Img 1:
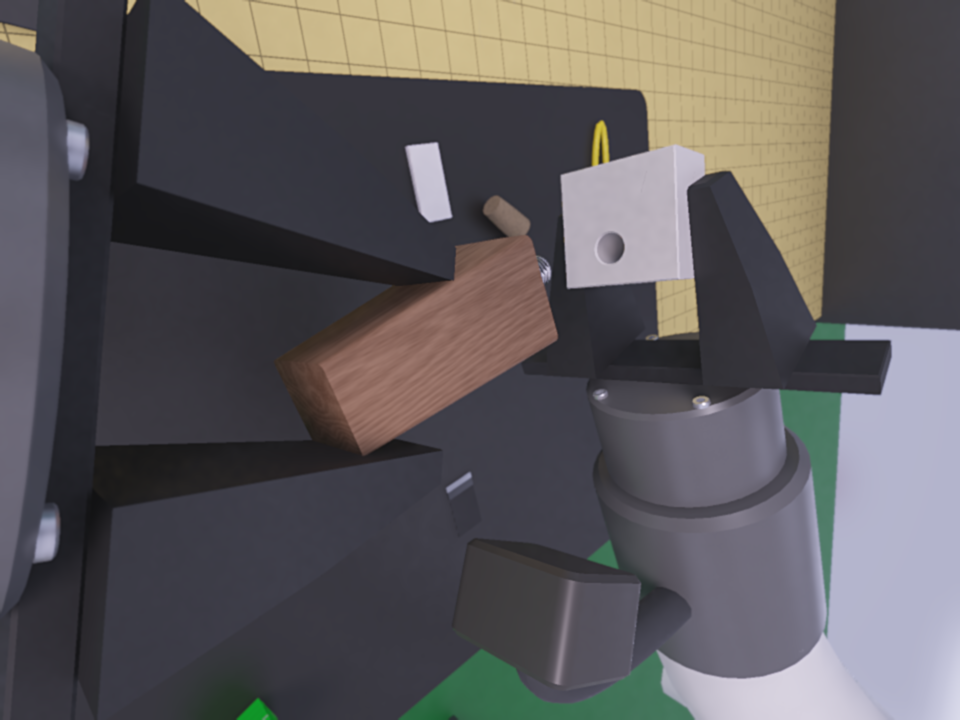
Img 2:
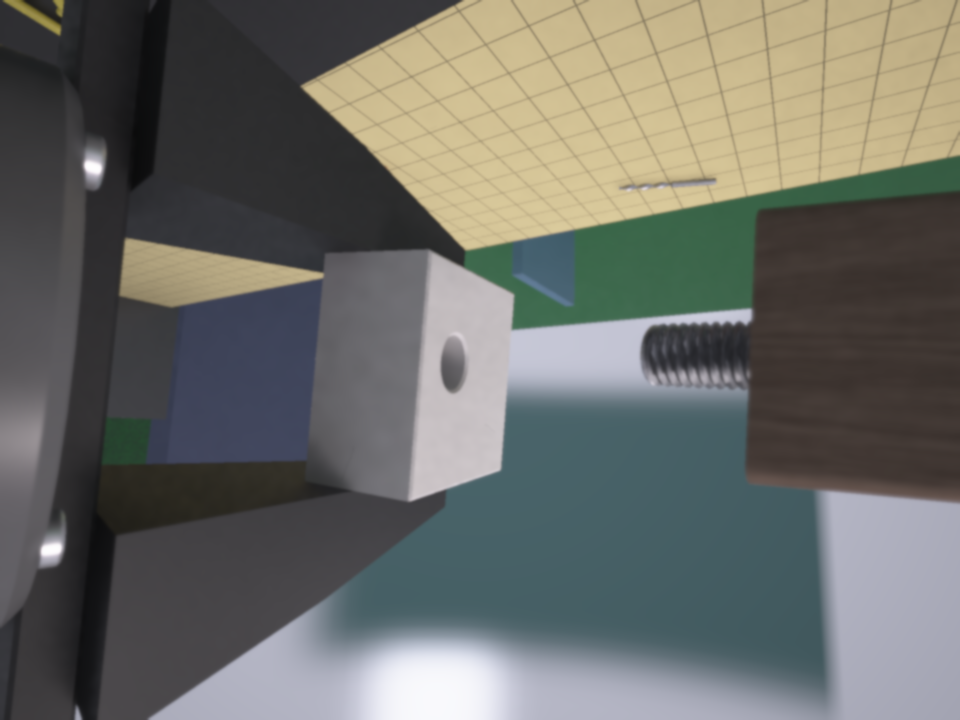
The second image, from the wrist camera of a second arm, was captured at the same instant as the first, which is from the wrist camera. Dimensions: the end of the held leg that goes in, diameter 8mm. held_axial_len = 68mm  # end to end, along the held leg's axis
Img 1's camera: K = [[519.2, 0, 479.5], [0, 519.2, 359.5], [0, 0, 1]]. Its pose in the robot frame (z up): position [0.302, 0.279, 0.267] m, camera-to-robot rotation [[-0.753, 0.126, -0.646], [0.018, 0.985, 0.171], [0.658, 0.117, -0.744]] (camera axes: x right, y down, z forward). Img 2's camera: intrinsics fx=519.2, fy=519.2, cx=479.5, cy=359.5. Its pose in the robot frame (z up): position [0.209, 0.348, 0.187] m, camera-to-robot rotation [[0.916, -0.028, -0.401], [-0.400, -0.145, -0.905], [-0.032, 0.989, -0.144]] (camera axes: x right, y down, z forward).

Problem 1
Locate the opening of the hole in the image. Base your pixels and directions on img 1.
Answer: (609, 248)
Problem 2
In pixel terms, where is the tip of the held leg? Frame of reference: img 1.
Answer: (538, 270)
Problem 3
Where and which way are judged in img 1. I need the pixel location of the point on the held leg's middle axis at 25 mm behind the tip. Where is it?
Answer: (475, 309)
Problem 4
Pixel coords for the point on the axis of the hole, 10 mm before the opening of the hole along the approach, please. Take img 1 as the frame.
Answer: (590, 247)
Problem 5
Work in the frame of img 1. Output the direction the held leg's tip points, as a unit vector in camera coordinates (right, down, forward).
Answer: [0.64, -0.46, 0.61]
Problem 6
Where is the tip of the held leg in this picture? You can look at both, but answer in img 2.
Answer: (653, 354)
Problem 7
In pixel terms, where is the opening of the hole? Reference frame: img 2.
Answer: (455, 362)
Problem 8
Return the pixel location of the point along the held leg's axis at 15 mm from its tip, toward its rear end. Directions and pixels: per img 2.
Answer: (787, 355)
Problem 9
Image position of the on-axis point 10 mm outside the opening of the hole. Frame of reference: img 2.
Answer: (513, 366)
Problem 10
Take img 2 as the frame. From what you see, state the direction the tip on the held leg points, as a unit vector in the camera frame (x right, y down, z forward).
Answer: [-0.72, -0.01, 0.69]
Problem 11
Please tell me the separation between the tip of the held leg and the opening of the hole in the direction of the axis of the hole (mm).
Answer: 30.8
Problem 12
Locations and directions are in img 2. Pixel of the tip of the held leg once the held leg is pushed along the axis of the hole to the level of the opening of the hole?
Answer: (439, 344)
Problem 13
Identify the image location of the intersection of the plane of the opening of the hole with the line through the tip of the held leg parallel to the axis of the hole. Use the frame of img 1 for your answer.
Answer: (602, 268)
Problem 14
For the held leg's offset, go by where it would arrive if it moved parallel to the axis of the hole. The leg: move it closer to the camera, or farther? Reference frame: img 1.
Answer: Closer
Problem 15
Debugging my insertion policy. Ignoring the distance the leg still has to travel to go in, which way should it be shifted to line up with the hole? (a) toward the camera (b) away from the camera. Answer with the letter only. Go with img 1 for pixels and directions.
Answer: a
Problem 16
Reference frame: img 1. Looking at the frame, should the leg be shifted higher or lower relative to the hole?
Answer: Higher
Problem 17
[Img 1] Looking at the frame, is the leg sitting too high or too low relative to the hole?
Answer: Too low
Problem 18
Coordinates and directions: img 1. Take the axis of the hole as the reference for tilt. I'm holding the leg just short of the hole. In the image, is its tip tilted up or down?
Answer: Up
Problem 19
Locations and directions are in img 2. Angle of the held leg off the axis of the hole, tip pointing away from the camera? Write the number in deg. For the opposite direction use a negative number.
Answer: 19.5
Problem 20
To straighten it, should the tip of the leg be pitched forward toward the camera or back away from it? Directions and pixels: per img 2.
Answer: The tip should be pitched forward toward the camera.
